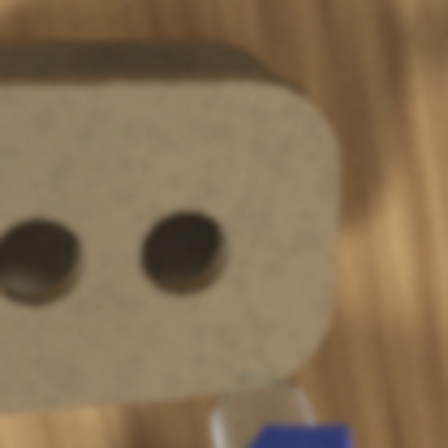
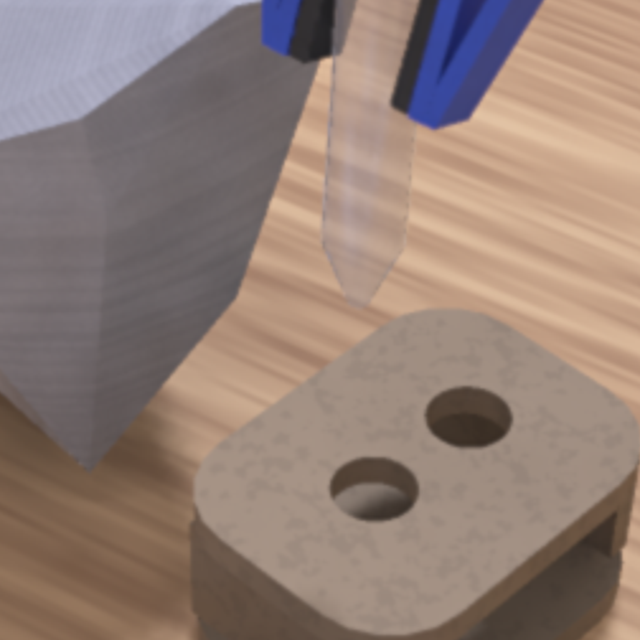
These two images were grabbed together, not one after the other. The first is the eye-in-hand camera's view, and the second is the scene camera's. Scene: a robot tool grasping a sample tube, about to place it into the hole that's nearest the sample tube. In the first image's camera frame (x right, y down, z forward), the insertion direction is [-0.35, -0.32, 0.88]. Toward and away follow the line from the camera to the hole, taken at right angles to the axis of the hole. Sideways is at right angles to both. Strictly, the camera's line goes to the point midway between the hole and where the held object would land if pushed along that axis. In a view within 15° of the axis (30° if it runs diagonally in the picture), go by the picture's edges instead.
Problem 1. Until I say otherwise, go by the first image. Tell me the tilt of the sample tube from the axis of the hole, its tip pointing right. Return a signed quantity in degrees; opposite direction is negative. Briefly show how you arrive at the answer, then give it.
Tip at (249, 379)
10 mm back along its center line: (265, 432)
If it were straight, that would be at (277, 426)
The difference has a component of 13.5 px left
At about 11.52 px/mm, that's 13.5 / 11.52 = 1.2 mm
Its back end leans asin(1.2 / 10) = 7° that way, so its tip points right
Answer: 7
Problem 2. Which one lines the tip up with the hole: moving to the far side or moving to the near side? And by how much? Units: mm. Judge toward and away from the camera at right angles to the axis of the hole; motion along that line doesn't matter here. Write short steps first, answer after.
The first image: tip at (249, 379), hole at (185, 253)
The second image: tip at (358, 302), hole at (374, 488)
Let g be the gap along the axis, d the offset away from the first image's camera, and s the offset to the right in the first image
s ≈ -1.2 mm
In the first image it looks 13.2 mm out along the axis: 0.39 g + 0.92 d + 0.01 s = 13.2
In the second image it looks 19.4 mm out along the axis: 0.69 g + 0.14 d - 0.71 s = 19.4
Solving: g = 26.2 mm, d = 3.2 mm
Answer: 3.2 mm to the near side
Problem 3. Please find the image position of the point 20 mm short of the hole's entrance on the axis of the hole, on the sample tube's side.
(228, 322)
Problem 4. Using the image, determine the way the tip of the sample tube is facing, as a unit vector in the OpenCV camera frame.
[-0.24, -0.38, 0.89]
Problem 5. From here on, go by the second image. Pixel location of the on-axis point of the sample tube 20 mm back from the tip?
(371, 138)
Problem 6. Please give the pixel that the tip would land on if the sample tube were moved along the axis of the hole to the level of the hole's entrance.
(350, 476)
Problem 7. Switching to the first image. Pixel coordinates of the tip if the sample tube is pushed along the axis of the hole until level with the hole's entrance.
(189, 280)
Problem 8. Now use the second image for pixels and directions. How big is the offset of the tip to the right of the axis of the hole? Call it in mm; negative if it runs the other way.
-2.7
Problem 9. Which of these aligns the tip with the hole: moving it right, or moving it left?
right
